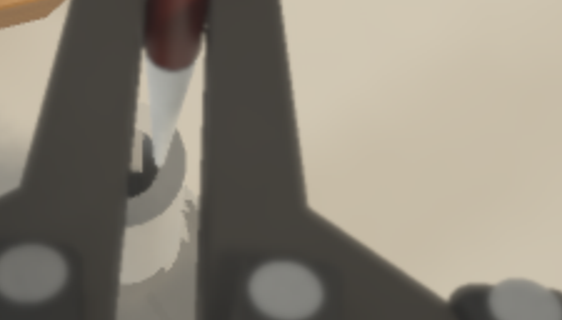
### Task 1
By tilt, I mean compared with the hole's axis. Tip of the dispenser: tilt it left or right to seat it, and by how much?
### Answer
Right by 2°

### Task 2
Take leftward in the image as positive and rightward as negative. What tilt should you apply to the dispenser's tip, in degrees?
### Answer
-2°

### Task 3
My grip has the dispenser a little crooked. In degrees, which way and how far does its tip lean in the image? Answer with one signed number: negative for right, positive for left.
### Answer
2°

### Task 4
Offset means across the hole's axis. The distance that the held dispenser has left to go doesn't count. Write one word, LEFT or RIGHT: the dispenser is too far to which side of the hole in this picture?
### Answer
RIGHT

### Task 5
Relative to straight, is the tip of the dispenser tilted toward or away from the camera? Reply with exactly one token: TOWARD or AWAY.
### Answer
TOWARD

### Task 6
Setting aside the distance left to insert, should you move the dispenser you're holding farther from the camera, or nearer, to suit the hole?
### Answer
Farther

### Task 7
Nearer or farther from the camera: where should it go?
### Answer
farther
